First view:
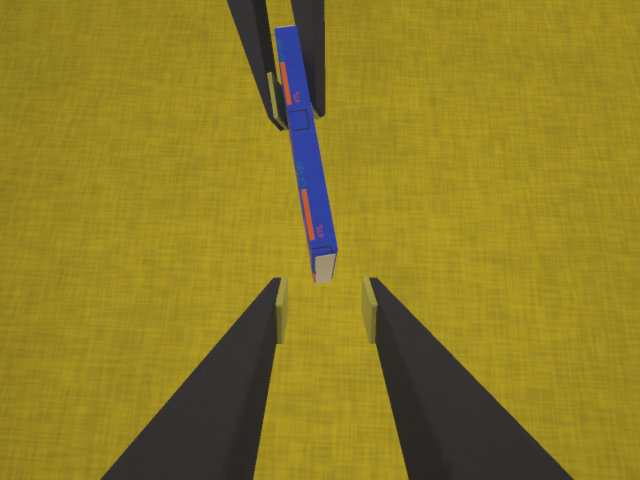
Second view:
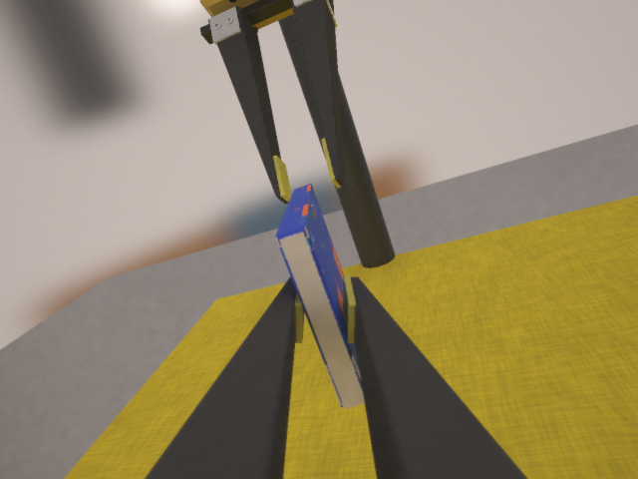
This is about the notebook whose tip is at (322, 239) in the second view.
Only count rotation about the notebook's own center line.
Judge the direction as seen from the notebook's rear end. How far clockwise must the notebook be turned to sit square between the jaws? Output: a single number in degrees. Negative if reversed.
+19
